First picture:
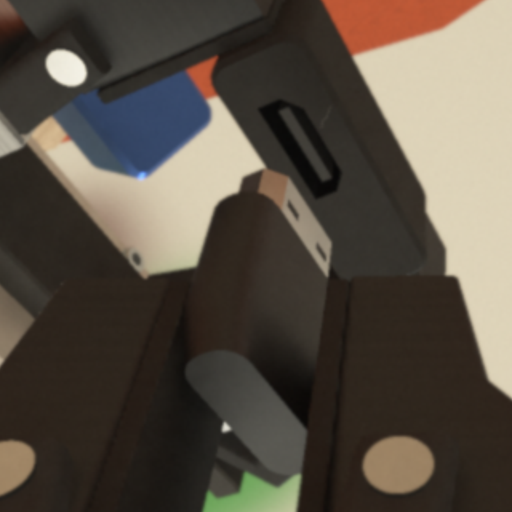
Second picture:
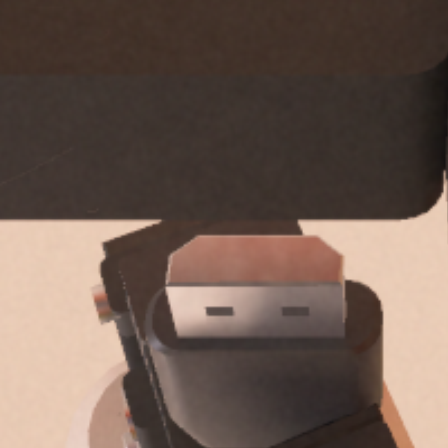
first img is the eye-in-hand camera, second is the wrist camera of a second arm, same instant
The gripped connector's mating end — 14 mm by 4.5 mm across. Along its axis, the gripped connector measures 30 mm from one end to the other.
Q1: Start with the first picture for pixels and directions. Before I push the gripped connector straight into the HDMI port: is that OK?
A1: Yes. It's lined up and straight, so push it straight in.
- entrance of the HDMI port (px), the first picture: (305, 148)
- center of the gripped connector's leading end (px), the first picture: (293, 216)
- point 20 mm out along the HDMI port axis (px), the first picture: (287, 243)
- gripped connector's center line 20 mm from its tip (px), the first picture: (272, 337)
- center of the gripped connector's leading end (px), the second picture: (256, 258)
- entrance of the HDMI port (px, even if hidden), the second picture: (242, 149)
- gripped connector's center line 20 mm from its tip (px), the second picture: (272, 372)
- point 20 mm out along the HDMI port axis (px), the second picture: (262, 292)
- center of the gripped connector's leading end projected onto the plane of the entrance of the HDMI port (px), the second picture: (241, 148)
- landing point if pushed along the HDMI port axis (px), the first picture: (306, 149)
